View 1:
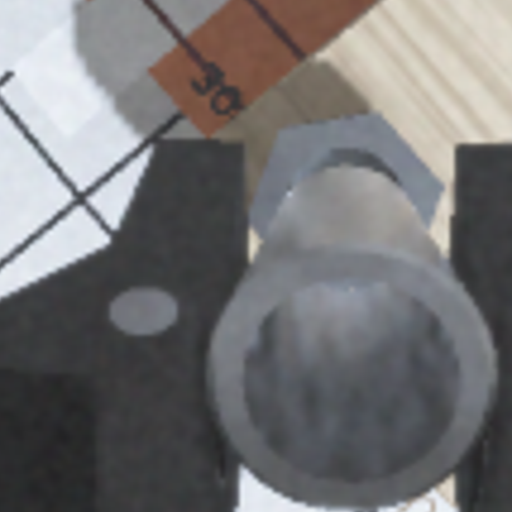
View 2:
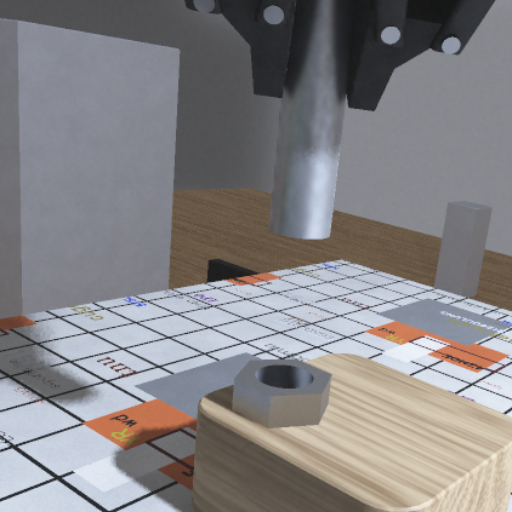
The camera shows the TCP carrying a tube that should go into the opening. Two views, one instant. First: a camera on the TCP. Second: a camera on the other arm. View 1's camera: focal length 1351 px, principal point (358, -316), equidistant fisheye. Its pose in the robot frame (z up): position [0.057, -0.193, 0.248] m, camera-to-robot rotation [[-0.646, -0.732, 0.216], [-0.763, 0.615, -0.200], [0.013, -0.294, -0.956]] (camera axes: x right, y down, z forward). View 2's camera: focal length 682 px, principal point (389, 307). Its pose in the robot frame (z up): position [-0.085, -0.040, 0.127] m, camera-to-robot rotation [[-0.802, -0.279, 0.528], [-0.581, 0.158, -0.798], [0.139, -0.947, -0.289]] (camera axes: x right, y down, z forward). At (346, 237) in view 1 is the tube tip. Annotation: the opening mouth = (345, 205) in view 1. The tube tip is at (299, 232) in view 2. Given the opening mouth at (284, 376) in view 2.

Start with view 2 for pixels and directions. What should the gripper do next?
It's lined up and straight, so guide it straight in.
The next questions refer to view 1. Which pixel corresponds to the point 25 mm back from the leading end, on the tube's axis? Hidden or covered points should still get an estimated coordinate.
(347, 265)
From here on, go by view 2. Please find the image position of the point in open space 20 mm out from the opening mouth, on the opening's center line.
(291, 313)
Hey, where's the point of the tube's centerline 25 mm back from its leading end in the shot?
(308, 141)
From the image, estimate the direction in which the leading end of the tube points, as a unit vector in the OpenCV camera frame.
[-0.14, 0.95, 0.29]
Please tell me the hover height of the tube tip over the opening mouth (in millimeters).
44.3
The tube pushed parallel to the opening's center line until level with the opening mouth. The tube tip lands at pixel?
(284, 376)
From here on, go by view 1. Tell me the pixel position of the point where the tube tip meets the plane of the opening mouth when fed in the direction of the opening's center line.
(345, 205)
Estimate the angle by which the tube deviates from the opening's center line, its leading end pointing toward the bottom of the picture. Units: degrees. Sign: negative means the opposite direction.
0
